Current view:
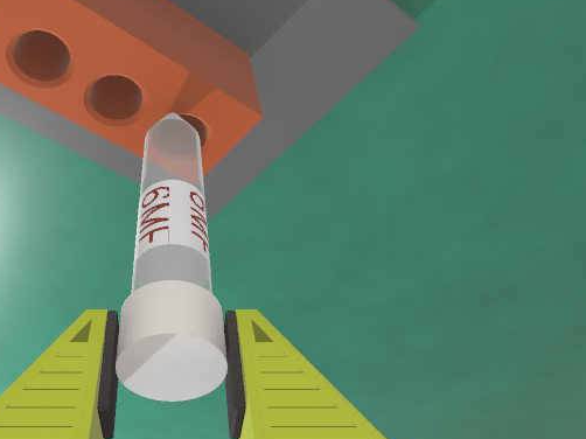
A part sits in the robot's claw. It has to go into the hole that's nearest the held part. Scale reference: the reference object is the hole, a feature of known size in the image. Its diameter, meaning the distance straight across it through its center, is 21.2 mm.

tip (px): (172, 118)
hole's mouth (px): (182, 138)
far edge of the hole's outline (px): (182, 157)
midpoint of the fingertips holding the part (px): (171, 327)
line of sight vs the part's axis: 30°
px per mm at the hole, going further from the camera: 1.9
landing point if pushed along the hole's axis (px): (172, 117)
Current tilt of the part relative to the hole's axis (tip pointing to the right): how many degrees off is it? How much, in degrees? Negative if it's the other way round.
0
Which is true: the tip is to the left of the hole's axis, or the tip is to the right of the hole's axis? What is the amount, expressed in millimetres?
3.8 mm left
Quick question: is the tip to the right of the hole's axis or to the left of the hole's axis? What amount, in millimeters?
3.8 mm left
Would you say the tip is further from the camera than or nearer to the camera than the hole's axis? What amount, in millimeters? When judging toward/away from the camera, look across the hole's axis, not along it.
10.4 mm nearer
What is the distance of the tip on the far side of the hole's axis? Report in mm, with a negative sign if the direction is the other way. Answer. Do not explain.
-10.4
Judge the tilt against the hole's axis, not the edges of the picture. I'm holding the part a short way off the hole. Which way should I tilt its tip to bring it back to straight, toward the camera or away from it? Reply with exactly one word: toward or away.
toward
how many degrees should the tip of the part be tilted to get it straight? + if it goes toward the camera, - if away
+6°
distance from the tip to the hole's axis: 11.1 mm
